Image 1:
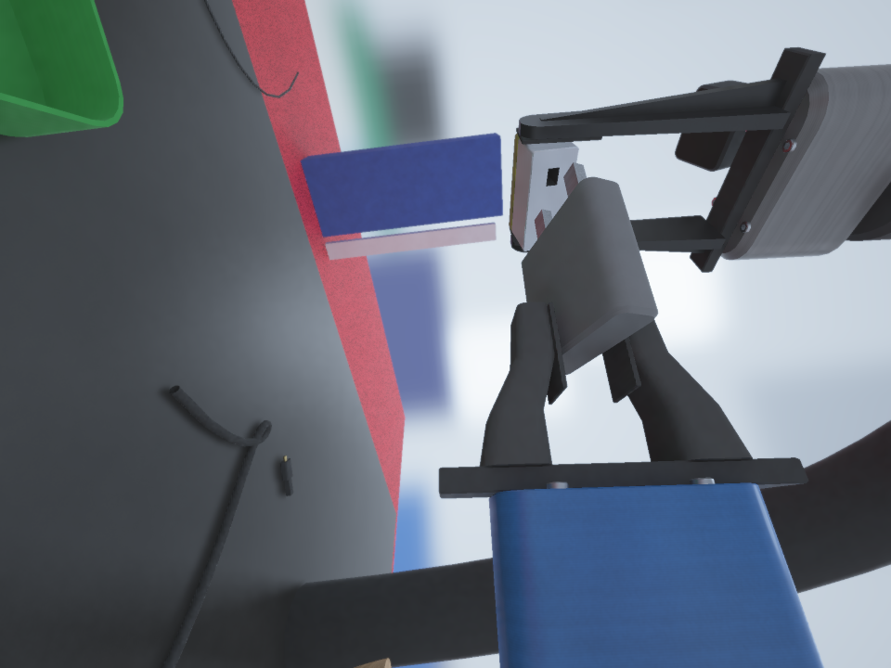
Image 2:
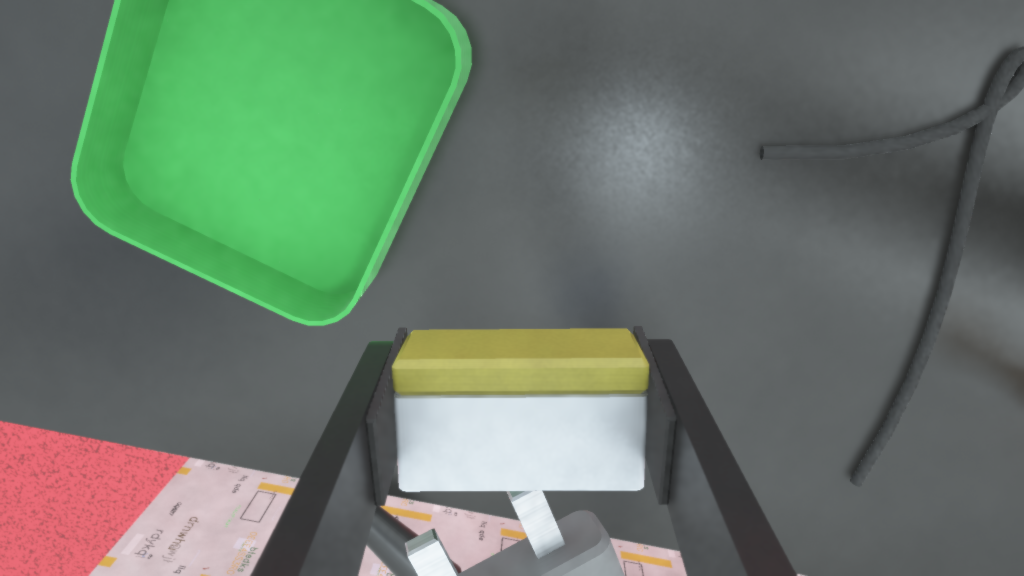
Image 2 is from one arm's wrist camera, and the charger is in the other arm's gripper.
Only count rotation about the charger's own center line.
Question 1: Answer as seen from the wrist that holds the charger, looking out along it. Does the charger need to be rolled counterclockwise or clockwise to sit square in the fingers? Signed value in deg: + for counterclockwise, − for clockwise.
16
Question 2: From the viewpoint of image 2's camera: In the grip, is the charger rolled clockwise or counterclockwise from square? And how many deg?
counterclockwise, 16°
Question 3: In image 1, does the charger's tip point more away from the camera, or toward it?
away
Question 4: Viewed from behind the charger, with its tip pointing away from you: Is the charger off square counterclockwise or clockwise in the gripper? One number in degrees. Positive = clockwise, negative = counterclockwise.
16
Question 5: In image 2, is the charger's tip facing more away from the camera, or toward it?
toward
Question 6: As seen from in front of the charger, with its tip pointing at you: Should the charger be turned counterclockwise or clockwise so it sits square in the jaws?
clockwise
